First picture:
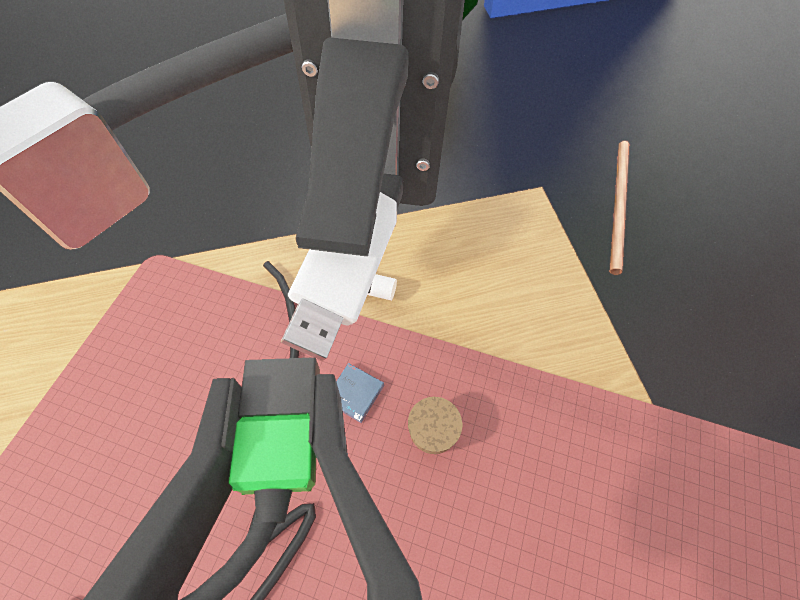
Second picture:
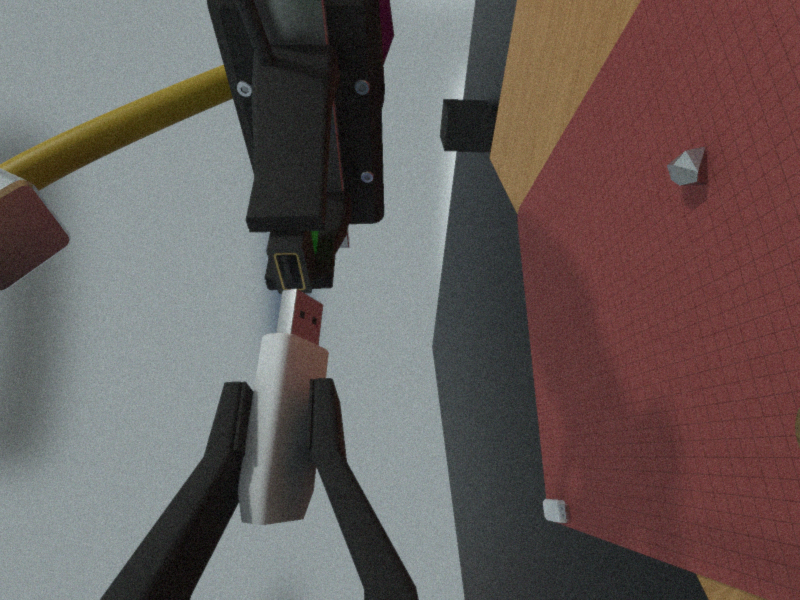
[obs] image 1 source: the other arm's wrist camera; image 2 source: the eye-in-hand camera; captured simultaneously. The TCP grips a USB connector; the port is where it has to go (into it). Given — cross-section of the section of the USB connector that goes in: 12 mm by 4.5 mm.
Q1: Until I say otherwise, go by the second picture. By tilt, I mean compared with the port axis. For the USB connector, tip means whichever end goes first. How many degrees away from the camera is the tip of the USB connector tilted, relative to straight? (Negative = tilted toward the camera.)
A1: -22°
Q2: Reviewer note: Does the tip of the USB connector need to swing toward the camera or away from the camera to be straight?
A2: The tip needs to swing 22° away from the camera.
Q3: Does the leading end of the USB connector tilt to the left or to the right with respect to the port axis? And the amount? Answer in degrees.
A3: 0°
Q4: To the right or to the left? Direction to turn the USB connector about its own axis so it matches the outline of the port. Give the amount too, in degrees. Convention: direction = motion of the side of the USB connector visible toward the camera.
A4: 24° right
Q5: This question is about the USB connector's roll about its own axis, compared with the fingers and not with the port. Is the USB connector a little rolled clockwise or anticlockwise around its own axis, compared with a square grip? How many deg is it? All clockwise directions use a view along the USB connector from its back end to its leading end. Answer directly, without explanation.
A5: 25° anticlockwise
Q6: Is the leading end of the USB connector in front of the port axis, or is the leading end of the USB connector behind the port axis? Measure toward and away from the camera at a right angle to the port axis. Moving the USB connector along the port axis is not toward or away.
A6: behind
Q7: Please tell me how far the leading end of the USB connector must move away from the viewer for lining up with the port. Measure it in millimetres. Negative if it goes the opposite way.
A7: -2.9
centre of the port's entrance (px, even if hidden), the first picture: [283, 365]
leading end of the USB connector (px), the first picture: [303, 350]
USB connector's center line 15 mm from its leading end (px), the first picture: [325, 299]
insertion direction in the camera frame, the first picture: [0.05, 0.86, -0.50]
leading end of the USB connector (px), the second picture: [303, 297]
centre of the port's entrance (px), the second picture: [290, 272]
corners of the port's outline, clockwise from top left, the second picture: [275, 254], [295, 254], [303, 288], [284, 289]
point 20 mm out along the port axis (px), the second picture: [280, 335]
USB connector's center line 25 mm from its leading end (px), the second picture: [290, 396]
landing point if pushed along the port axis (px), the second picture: [305, 282]
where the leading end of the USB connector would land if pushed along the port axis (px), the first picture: [302, 370]
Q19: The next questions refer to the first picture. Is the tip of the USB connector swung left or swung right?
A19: It's swung left.
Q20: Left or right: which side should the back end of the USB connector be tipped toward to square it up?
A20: Left
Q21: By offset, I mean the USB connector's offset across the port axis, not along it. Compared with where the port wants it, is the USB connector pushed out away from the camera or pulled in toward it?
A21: Pushed out
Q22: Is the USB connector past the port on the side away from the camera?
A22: Yes
